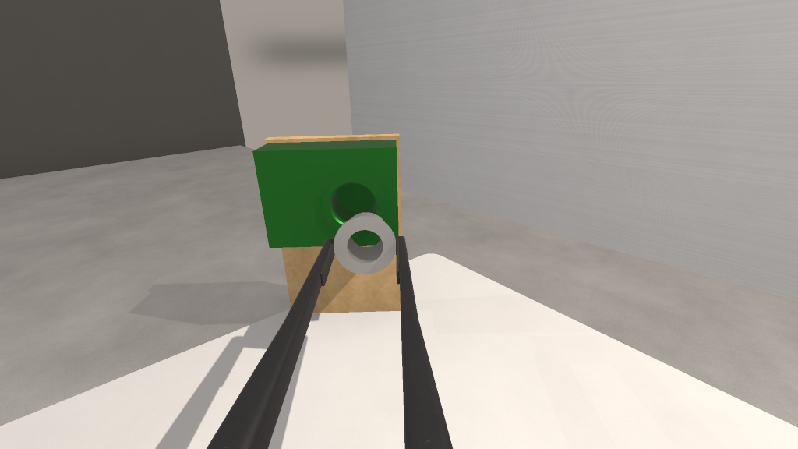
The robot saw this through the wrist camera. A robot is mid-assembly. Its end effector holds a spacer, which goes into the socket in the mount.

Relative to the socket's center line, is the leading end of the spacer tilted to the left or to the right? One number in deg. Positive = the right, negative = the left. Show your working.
Leading end at [366, 232]
10 mm back along its center line: [365, 240]
If it were straight, that would be at [365, 241]
The difference has a component of 0.4 px to the right
At about 2.28 px/mm, that's 0.4 / 2.28 = 0.2 mm
Its tail end leans asin(0.2 / 10) = 1° that way, so its leading end points to the left
Final answer: -1
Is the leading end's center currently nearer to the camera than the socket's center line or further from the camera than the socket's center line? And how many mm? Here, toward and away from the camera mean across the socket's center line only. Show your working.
Leading end at [366, 232], socket at [353, 205]
Gap along the axis ≈ 1.9 mm
Pushed straight in, it lands at [366, 230]
Its miss has a component of 21.2 px further from the camera
Scale that way ≈ 2.01 px/mm
Offset = 21.2 / 2.01 = 10.5 mm
Final answer: Further, 10.5 mm
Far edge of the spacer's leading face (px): [362, 250]
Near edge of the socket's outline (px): [357, 184]
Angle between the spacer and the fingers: 3°
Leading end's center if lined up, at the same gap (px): [352, 207]
